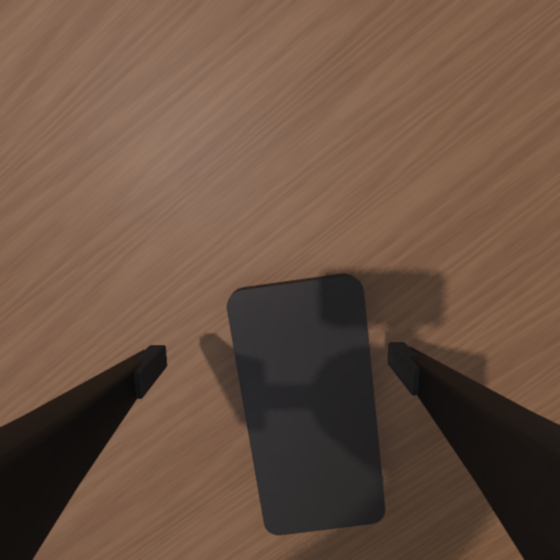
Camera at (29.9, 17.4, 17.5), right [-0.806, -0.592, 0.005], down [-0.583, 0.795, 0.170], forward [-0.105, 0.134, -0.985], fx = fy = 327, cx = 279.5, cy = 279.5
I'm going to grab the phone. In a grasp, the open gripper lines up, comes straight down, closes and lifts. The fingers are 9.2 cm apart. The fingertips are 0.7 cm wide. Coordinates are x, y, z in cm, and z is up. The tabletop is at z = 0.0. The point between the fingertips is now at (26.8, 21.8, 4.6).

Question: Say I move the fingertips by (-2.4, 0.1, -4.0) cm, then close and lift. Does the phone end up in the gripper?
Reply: Yes.
